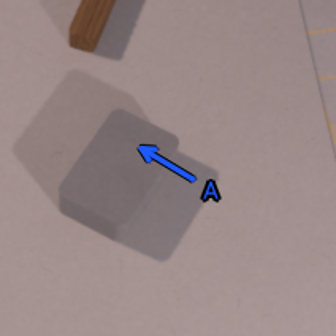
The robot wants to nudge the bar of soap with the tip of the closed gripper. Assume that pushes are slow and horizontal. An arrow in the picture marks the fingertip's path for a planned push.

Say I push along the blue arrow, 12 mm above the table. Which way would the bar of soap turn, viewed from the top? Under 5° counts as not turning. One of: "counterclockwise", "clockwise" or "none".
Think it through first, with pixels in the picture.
The push goes from (192, 179) to (141, 148).
In the picture, it goes mostly left.
The center of mass is at (118, 174).
The push's line passes above the center of mass.
Pushing left, above the center of mass, turns it counterclockwise.
Answer: counterclockwise
